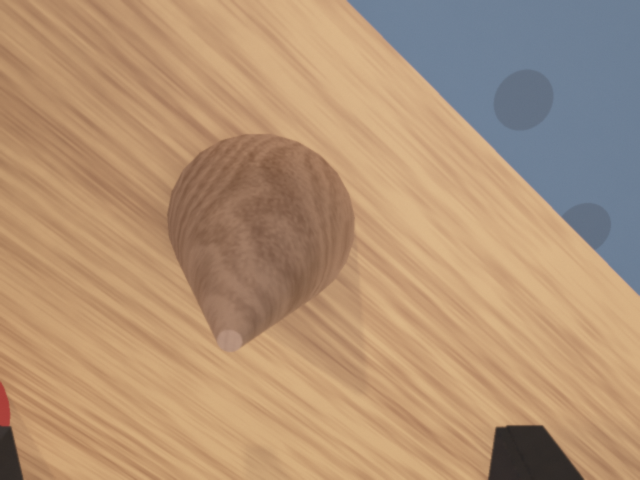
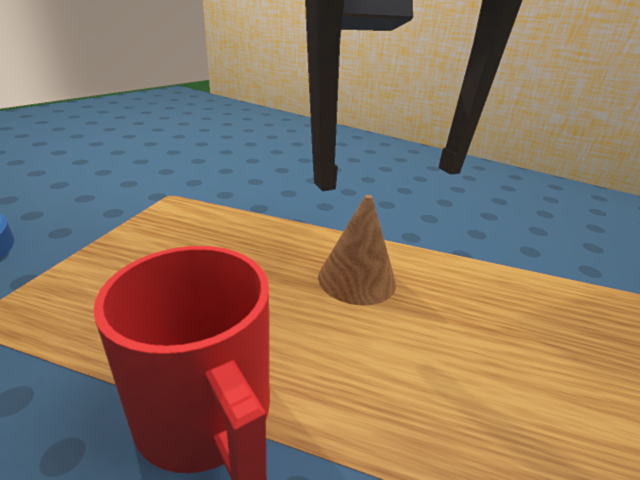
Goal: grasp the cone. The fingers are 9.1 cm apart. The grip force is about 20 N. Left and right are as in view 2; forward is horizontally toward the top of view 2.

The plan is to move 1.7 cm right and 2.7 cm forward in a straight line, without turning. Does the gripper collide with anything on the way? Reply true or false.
false
